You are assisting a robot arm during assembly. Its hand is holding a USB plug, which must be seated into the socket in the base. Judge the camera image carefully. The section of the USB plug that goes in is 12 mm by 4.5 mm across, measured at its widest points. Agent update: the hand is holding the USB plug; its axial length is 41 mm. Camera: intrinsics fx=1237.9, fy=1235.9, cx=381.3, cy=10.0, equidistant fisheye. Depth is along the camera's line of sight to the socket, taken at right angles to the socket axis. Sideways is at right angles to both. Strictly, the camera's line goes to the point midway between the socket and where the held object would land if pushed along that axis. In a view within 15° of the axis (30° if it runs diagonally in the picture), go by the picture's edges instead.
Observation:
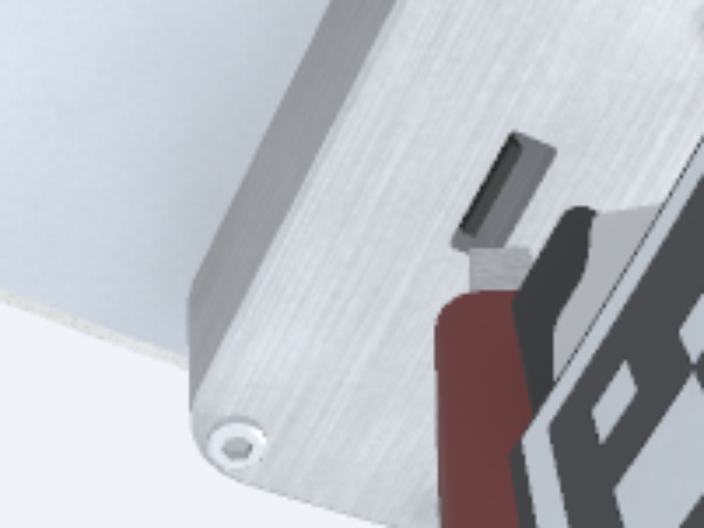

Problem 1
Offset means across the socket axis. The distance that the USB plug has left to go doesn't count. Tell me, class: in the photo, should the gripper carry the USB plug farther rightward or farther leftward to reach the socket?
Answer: It should carry it farther rightward.

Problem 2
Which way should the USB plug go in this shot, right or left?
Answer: It should go right.

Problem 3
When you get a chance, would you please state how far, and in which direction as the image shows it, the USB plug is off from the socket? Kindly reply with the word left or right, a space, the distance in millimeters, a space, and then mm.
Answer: left 4.8 mm

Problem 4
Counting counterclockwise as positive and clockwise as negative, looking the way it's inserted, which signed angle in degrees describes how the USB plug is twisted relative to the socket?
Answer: 28.5°

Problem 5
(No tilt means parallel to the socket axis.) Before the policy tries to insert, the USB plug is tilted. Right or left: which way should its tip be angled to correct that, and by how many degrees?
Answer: Left, 6.4 degrees

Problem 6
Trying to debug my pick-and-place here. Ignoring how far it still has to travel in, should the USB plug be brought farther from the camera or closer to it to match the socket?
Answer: Farther

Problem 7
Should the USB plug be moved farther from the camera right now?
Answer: Yes

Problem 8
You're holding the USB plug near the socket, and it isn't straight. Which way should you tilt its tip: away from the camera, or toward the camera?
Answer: toward

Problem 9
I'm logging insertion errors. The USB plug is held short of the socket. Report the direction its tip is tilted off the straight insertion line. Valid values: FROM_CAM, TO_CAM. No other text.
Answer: FROM_CAM
